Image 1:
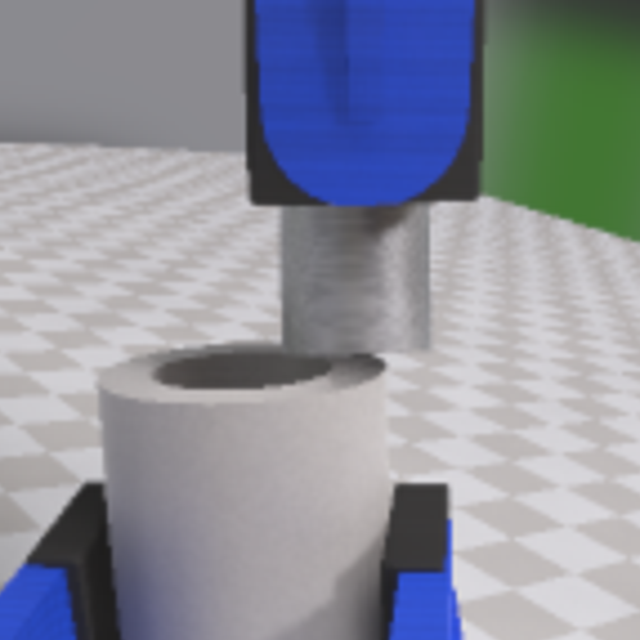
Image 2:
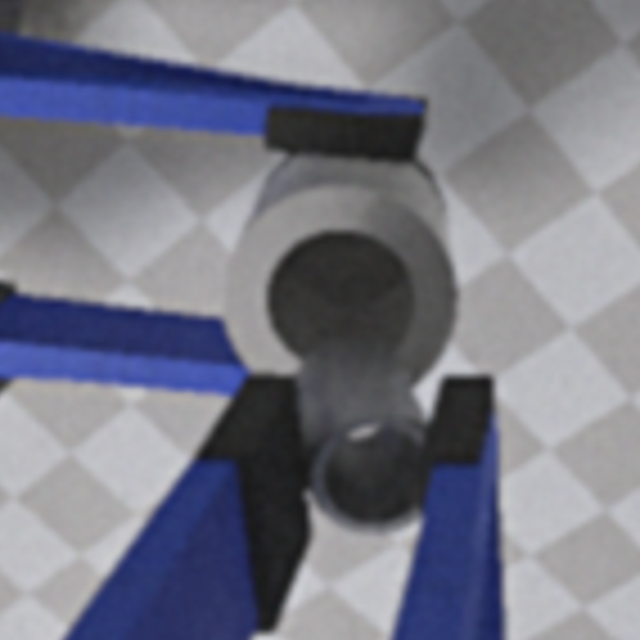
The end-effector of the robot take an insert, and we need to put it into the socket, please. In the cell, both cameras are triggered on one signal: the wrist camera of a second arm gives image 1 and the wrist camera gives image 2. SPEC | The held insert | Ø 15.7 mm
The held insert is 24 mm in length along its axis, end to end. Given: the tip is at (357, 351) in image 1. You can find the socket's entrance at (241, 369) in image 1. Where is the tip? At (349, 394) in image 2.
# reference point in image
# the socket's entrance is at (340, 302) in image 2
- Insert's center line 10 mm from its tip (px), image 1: (355, 256)
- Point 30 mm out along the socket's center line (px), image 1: (233, 79)
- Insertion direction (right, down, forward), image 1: [0.00, 0.97, 0.26]
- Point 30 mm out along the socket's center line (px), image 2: (328, 394)
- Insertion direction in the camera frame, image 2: [-0.15, -0.33, 0.93]
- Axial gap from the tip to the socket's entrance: 1.4 mm
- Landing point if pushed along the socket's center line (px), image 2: (349, 390)
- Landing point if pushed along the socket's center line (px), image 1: (357, 364)
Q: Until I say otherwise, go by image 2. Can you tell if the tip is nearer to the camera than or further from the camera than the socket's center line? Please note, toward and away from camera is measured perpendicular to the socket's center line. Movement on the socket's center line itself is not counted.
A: Further
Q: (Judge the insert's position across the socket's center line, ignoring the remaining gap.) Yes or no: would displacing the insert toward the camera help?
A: Yes
